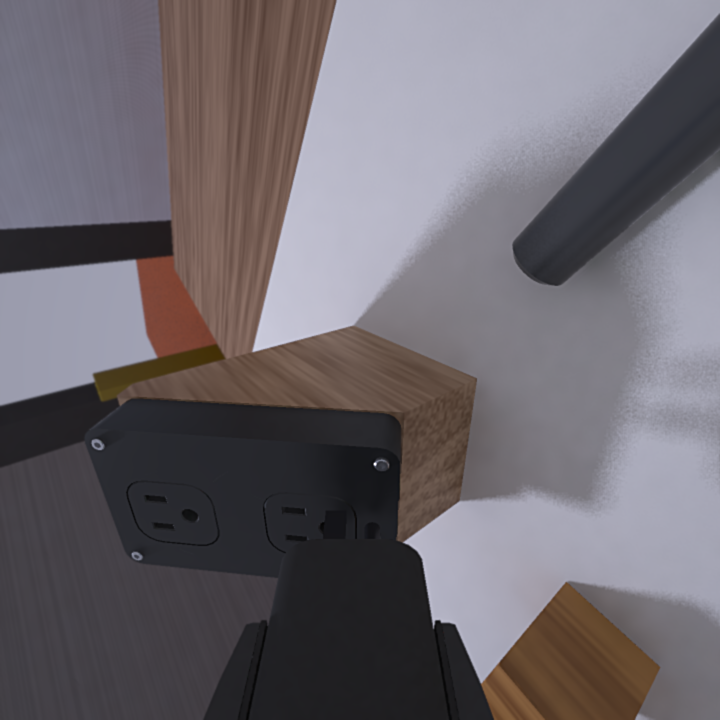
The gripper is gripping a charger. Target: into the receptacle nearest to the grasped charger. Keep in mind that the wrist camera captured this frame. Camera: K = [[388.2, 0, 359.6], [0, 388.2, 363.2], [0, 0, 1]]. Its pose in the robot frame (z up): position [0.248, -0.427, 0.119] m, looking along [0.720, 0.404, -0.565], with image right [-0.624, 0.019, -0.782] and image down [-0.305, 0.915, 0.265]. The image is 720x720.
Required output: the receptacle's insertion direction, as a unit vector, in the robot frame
[0.71, -0.02, -0.71]
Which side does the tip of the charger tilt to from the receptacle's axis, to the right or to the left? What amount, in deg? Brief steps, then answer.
Tip at [353, 526]
30 mm back along its center line: [351, 626]
If it were straight, that would be at [337, 625]
The difference has a component of 13.4 px to the right
At about 4.15 px/mm, that's 13.4 / 4.15 = 3.2 mm
Its tail end leans asin(3.2 / 30) = 6° that way, so its tip points to the left
=> left, 6 degrees
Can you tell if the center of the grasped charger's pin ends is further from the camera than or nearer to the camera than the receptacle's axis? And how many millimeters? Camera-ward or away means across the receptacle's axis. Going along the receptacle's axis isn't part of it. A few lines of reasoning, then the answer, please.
Tip at [353, 526], receptacle at [310, 527]
Gap along the axis ≈ 4.4 mm
Pushed straight in, it lands at [355, 515]
Its miss has a component of 21.0 px nearer to the camera
Scale that way ≈ 2.2 px/mm
Offset = 21.0 / 2.2 = 9.5 mm
=> nearer, 9.5 mm
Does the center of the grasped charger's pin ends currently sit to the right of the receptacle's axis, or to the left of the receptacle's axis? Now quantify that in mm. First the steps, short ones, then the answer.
Tip at [353, 526], receptacle at [310, 527]
Gap along the axis ≈ 4.4 mm
Pushed straight in, it lands at [355, 515]
Its miss has a component of 41.1 px to the right
Scale that way ≈ 3.06 px/mm
Offset = 41.1 / 3.06 = 13.4 mm
=> right, 13.4 mm
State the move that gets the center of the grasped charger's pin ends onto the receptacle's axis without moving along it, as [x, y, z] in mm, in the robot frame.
[10.8, 6.5, 10.6]
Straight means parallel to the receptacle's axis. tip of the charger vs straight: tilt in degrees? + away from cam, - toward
+2°
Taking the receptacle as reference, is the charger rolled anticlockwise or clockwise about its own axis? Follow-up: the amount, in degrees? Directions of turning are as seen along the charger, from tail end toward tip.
0 degrees
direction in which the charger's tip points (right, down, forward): [0.00, -0.42, 0.91]
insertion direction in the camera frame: [0.11, -0.42, 0.90]
